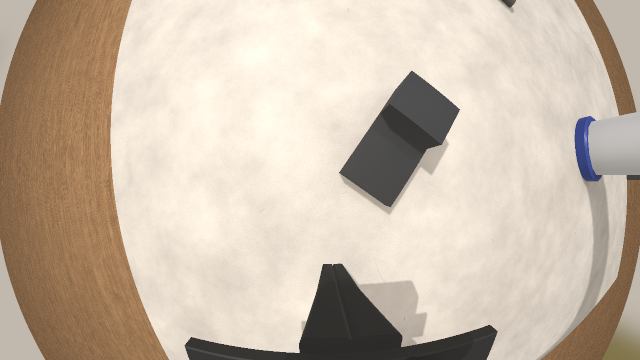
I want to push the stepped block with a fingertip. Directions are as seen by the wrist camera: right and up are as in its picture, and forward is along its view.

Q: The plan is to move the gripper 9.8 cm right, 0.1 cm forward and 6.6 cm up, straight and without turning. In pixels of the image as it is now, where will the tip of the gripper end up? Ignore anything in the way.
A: [461, 175]

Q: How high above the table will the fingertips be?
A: 1.1 cm

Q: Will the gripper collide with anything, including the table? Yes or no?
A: No
